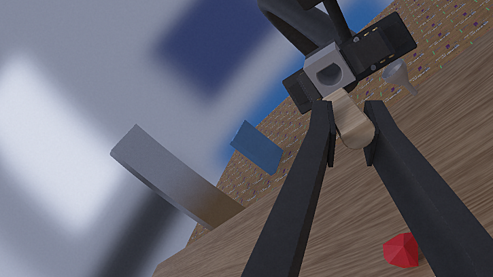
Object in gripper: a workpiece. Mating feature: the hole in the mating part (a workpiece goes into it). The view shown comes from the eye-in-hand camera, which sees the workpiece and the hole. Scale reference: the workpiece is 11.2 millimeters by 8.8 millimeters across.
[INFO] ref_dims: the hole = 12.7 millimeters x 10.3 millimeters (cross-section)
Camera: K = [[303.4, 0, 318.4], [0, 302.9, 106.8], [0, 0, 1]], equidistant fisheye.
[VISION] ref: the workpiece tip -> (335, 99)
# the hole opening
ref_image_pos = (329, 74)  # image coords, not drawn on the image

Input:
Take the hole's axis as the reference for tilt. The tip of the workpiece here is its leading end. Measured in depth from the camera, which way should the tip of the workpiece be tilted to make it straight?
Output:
Toward the camera
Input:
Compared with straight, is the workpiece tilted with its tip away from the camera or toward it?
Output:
It's tilted with its tip away from the camera.
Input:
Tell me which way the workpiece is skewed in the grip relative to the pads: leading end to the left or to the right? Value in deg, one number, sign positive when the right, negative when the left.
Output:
-6
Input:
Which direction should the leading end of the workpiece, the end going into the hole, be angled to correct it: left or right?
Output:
right
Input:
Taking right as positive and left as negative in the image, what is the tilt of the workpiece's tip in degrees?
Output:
-11°
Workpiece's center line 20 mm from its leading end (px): (346, 116)
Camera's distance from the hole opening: 15.4 cm
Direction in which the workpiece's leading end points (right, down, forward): [-0.16, -0.34, 0.93]
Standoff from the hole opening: 3.05 cm
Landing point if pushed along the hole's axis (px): (333, 74)
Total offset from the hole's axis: 0.19 cm
